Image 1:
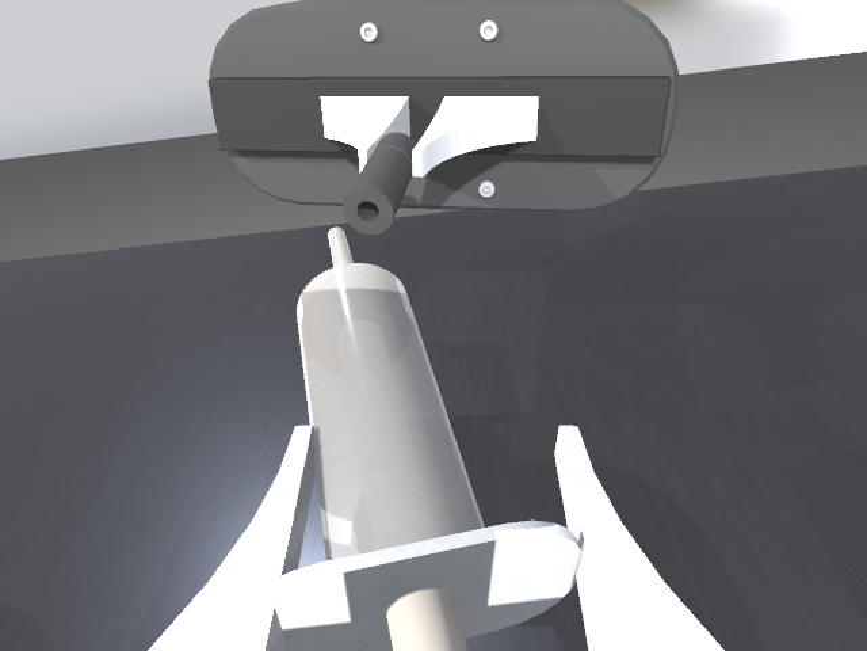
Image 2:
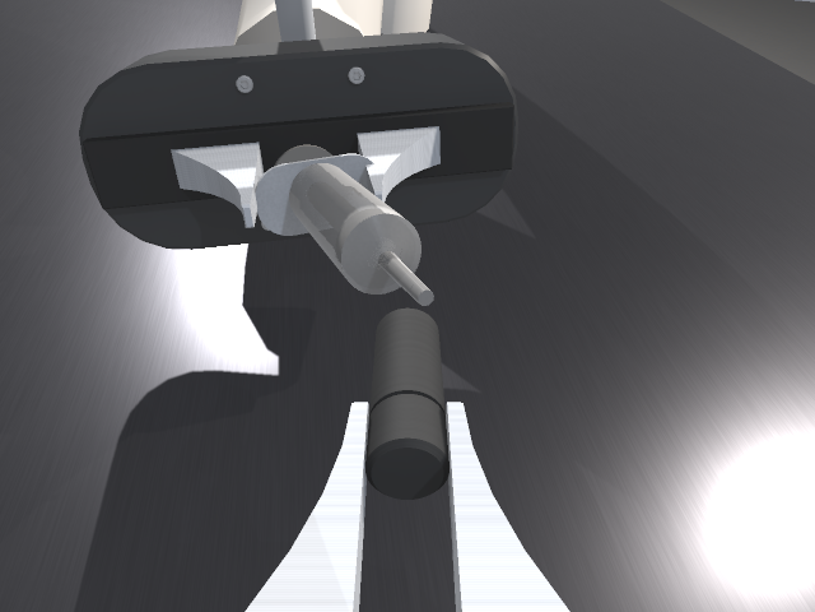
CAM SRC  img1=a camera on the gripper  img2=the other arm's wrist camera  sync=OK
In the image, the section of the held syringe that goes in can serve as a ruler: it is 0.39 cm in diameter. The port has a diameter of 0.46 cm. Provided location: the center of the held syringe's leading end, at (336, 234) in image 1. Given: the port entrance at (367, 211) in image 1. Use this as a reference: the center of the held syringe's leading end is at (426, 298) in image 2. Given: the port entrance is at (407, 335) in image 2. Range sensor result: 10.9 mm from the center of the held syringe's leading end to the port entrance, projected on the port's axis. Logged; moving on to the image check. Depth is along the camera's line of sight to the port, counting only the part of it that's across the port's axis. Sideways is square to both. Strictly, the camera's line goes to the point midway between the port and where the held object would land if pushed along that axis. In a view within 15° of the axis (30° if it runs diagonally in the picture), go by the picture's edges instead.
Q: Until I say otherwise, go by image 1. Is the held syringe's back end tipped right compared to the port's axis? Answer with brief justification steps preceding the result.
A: Tip at (336, 234)
50 mm back along its center line: (382, 436)
If it were straight, that would be at (228, 425)
The difference has a component of 140.2 px right
At about 7.75 px/mm, that's 140.2 / 7.75 = 18.1 mm
Its back end leans asin(18.1 / 50) = 21° that way, so its tip points left
Final answer: Yes

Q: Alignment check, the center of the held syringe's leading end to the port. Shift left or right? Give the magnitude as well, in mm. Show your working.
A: Tip at (336, 234), port at (367, 211)
Gap along the axis ≈ 10.9 mm
Pushed straight in, it lands at (351, 208)
Its miss has a component of 16.3 px left
Scale that way ≈ 5.07 px/mm
Offset = 16.3 / 5.07 = 3.2 mm
Final answer: 3.2 mm right
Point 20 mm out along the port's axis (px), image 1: (341, 263)
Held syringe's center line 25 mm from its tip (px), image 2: (378, 251)
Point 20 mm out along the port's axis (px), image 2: (407, 277)
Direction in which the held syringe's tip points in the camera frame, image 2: [0.38, 0.40, -0.83]
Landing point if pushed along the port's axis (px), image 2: (427, 331)

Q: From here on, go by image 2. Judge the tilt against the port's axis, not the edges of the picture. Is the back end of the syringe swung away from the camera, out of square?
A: Yes

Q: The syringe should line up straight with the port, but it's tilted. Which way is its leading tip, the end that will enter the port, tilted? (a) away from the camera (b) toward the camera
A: b
